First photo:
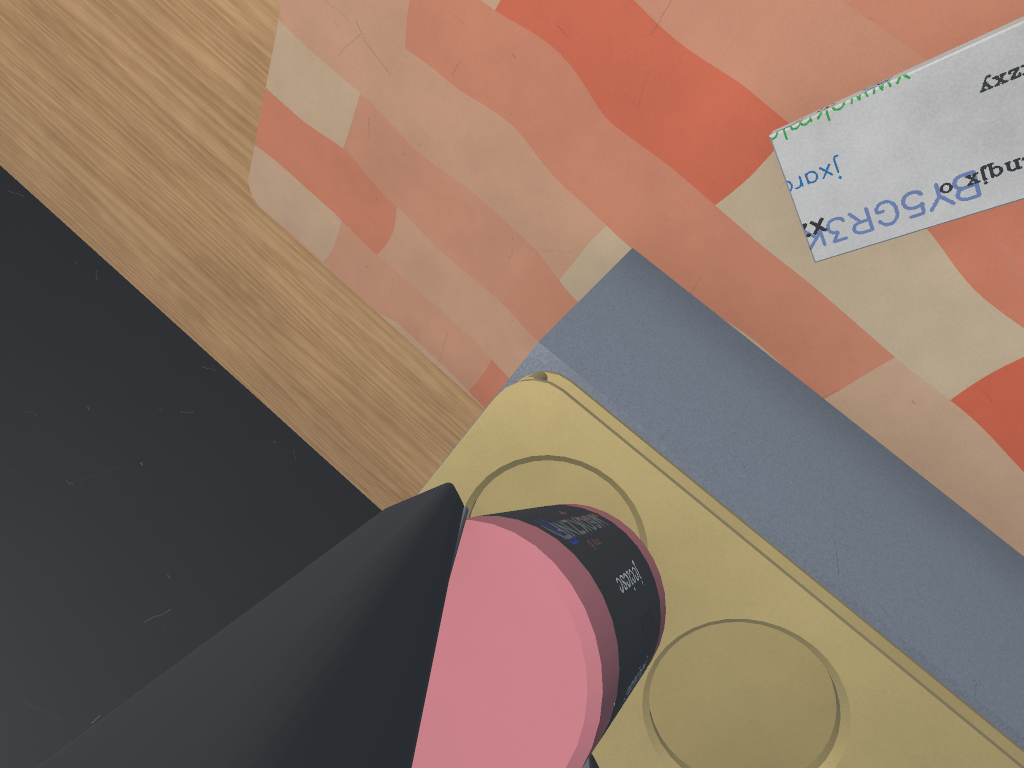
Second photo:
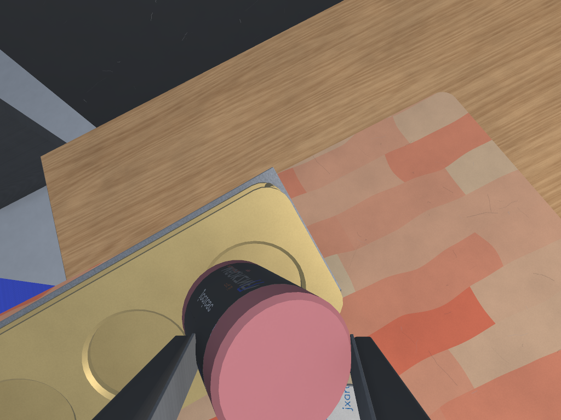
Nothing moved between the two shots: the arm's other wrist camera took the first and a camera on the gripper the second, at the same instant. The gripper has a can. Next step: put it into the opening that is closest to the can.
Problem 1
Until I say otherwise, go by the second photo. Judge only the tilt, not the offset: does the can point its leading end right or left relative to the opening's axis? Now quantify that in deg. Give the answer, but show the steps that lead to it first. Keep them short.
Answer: Leading end at [233, 309]
50 mm back along its center line: [270, 349]
If it were straight, that would be at [229, 372]
The difference has a component of 41.1 px right
At about 2.76 px/mm, that's 41.1 / 2.76 = 14.9 mm
Its back end leans asin(14.9 / 50) = 17° that way, so its leading end points left
=> left, 17°

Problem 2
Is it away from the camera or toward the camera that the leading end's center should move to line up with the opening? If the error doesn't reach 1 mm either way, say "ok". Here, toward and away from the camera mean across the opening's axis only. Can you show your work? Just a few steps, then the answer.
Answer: The second photo: leading end at [233, 309], opening at [254, 291]
The first photo: leading end at [574, 596], opening at [549, 549]
Let g be the gap along the axis, d the offset away from the second photo's camera, and s the offset to the right in the second photo
s ≈ -11.2 mm
In the second photo it looks 7.2 mm out along the axis: 0.4 g + 0.91 d + 0.07 s = 7.2
In the first photo it looks 9.8 mm out along the axis: 0.38 g - 0.58 d - 0.72 s = 9.8
Solving: g = 10.7 mm, d = 4.0 mm
=> toward

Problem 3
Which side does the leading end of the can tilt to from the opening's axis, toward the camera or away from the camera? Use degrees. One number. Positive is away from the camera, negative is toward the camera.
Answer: +7
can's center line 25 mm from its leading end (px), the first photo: [542, 615]
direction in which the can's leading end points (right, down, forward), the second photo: [-0.41, -0.03, 0.91]
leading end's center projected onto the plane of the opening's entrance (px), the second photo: [233, 300]
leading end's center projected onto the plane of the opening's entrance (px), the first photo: [576, 580]

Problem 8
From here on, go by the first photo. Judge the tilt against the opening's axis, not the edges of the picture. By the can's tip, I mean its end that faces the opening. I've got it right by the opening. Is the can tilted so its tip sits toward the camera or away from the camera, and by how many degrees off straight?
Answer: Tip away from the camera, 10°

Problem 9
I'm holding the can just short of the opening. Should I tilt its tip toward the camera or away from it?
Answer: Toward the camera.

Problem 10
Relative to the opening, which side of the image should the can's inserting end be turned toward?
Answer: Left

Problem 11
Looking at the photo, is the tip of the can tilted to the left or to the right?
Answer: To the right.
